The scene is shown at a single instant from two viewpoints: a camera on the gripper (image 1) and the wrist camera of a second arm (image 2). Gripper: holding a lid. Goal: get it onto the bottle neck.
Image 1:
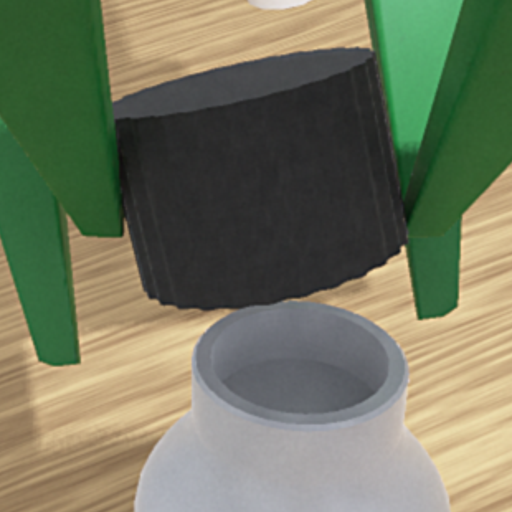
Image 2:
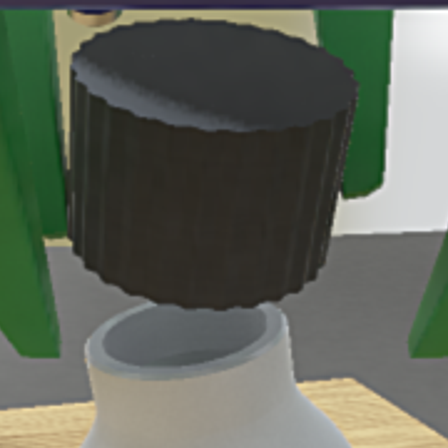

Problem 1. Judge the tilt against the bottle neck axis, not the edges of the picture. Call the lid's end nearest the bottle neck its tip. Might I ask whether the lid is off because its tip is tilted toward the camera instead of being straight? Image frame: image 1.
Yes
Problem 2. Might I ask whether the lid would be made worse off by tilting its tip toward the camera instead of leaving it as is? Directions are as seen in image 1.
Yes
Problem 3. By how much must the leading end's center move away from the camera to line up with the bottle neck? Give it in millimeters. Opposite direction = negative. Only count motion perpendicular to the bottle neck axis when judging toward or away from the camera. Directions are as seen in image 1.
-2
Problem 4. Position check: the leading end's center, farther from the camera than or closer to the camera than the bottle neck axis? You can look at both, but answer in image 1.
farther
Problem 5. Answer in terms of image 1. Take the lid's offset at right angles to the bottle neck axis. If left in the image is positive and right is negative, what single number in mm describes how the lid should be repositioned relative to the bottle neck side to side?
-5 mm
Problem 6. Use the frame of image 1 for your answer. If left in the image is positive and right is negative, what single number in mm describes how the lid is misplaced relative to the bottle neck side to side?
+5 mm
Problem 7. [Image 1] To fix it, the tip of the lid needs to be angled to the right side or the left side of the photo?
It needs to be angled to the left side.
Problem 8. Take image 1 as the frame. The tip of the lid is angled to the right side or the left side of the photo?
It is angled to the right side.
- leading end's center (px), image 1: (274, 257)
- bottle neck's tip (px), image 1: (299, 357)
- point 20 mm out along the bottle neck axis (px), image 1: (305, 254)
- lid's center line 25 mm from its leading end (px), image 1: (241, 107)
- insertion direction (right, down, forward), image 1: [0.00, 0.89, 0.46]
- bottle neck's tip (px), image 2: (184, 330)
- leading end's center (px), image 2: (197, 235)
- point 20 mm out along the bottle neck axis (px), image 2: (168, 223)
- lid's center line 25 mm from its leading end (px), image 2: (212, 96)
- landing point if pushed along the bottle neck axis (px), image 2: (211, 332)
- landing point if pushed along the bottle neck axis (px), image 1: (270, 348)
